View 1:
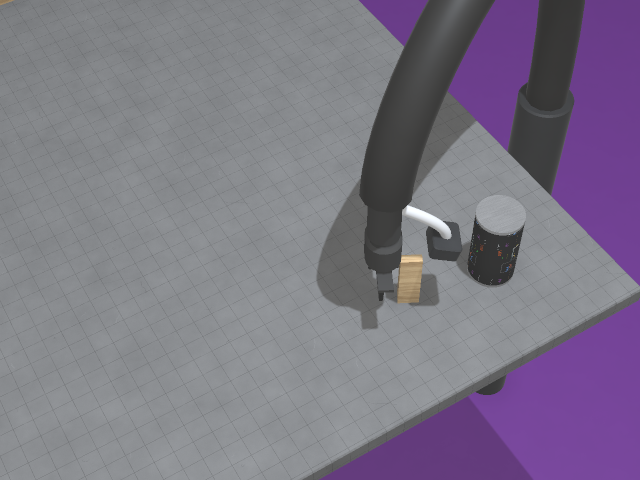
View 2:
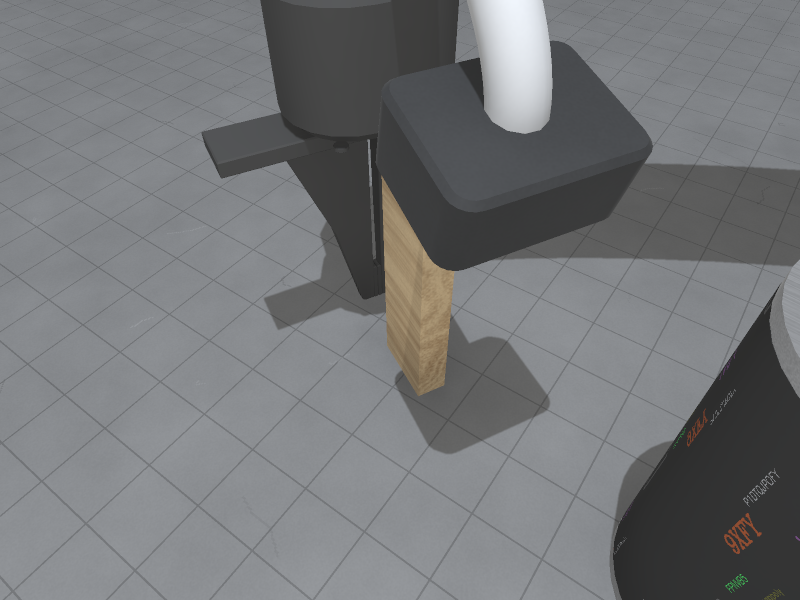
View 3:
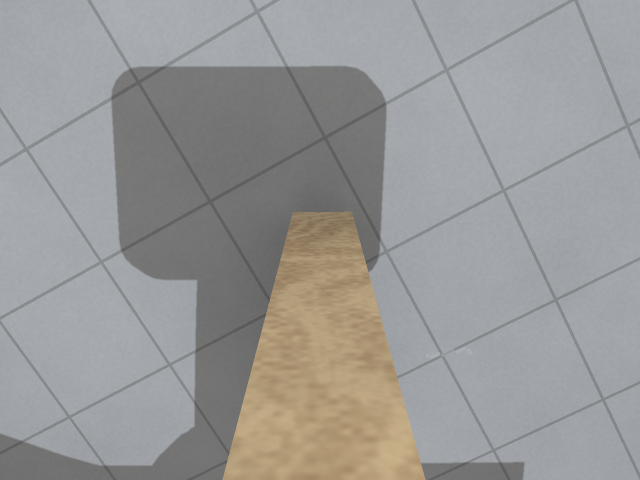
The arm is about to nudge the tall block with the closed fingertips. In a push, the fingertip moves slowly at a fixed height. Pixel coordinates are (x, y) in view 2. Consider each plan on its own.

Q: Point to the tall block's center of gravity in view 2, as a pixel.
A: (416, 289)

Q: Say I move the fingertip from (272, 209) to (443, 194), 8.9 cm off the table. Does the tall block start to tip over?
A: Yes.

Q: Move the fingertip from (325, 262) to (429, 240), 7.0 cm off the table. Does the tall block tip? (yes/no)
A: yes
